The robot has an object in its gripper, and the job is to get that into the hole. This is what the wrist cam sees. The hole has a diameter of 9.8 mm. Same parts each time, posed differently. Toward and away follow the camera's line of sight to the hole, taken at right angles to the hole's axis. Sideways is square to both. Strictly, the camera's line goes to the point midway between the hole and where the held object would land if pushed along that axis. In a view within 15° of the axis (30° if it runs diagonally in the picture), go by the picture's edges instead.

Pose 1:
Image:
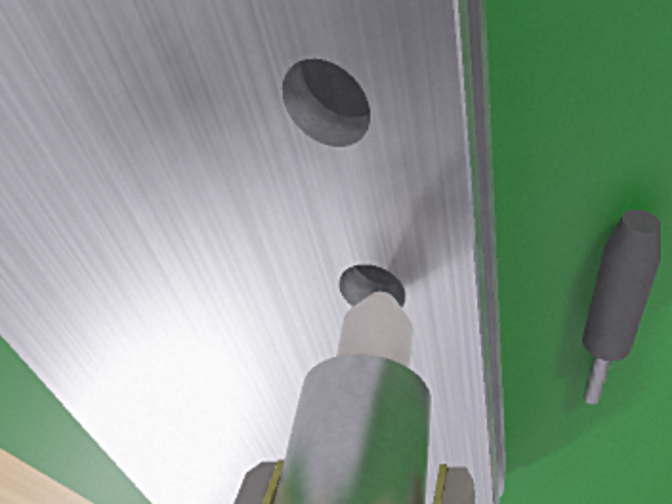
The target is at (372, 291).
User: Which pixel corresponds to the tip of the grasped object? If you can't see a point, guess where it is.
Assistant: (382, 302)

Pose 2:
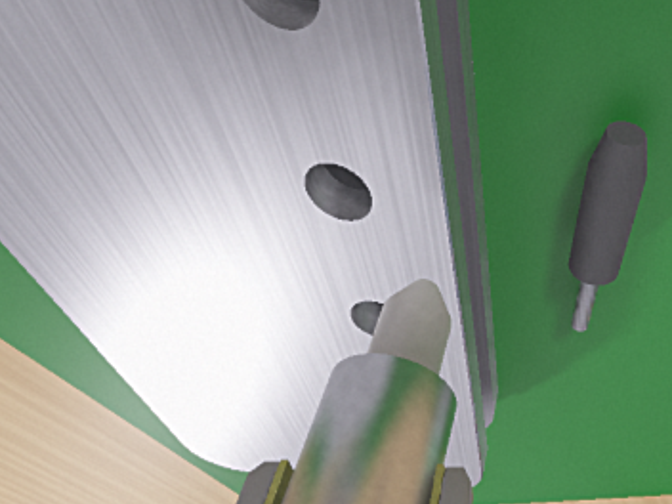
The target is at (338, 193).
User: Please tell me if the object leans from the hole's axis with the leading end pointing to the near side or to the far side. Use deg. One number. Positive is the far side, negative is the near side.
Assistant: 0.0
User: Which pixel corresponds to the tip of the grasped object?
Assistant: (426, 289)

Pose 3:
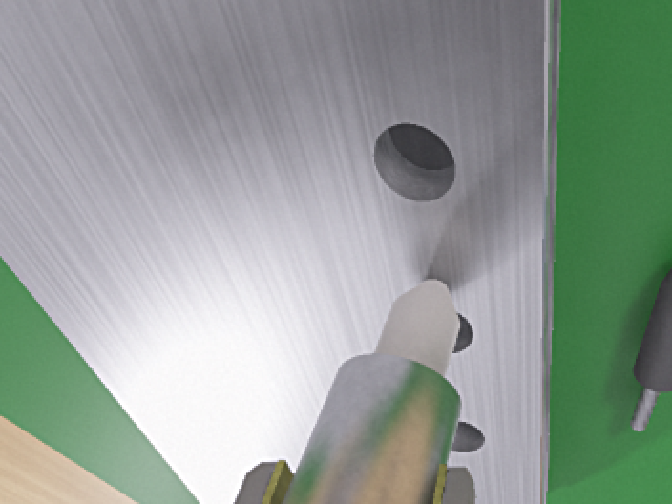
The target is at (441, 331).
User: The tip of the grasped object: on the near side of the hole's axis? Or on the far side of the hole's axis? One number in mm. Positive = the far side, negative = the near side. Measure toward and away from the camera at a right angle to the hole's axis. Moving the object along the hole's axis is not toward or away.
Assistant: -8
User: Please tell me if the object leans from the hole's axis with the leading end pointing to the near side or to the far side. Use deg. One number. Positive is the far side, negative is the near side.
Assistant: -6.3
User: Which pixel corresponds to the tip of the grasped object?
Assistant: (435, 289)

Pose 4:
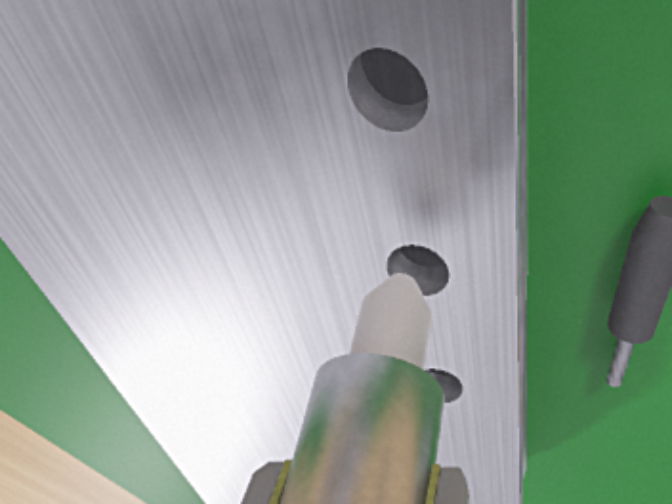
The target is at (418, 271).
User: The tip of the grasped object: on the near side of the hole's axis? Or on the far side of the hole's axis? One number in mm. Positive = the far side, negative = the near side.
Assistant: -4
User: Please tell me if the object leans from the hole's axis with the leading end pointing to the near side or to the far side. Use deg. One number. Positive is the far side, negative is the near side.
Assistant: -6.3
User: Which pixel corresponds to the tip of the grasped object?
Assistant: (402, 283)

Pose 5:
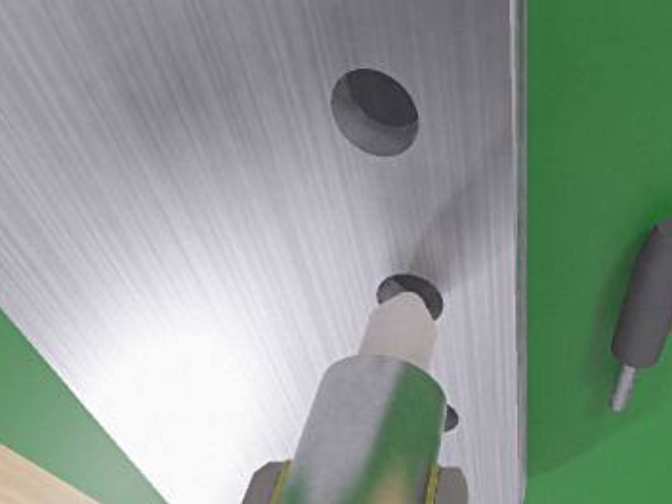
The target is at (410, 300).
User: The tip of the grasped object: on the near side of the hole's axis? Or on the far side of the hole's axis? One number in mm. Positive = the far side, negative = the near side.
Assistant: 0
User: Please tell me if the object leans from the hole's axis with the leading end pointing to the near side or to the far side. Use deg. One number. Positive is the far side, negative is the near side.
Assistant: 0.0
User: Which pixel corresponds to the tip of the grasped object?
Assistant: (409, 302)

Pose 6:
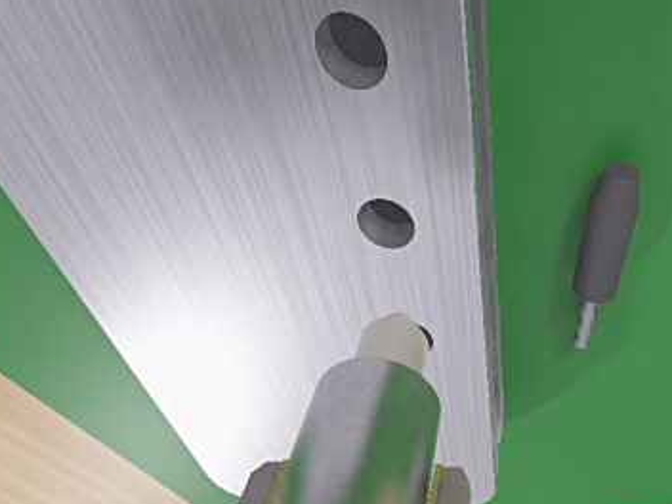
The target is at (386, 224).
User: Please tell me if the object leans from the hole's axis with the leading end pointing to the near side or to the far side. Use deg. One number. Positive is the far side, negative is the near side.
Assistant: 7.8
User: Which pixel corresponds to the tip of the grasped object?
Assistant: (400, 322)

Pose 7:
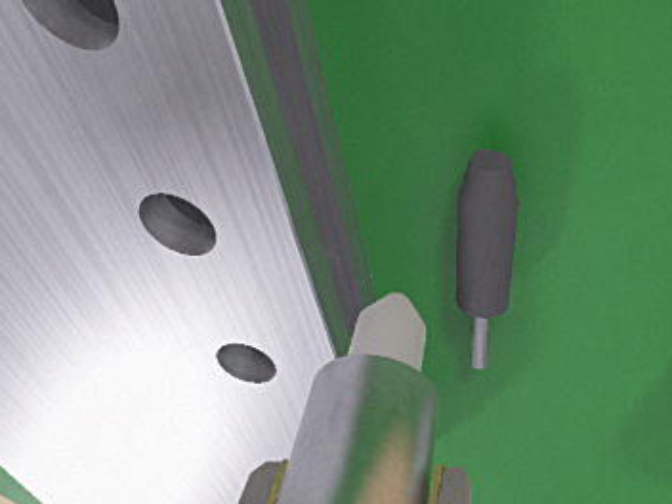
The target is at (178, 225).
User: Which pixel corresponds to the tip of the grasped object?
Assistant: (397, 303)

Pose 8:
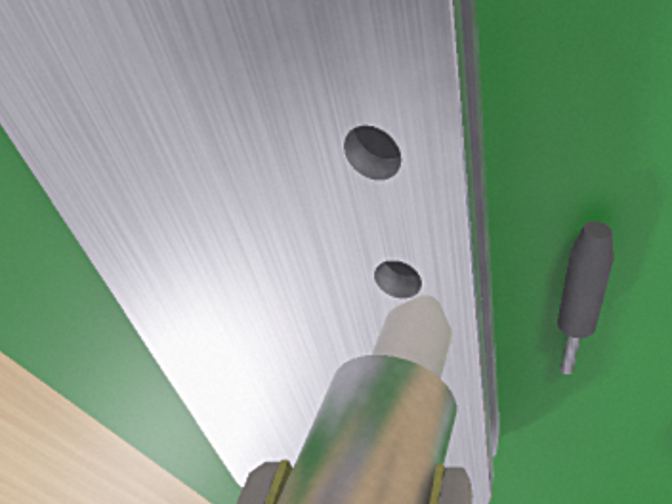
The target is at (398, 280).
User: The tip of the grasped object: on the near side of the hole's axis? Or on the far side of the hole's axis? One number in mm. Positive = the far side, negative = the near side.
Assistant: -25
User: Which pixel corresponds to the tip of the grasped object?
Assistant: (427, 305)
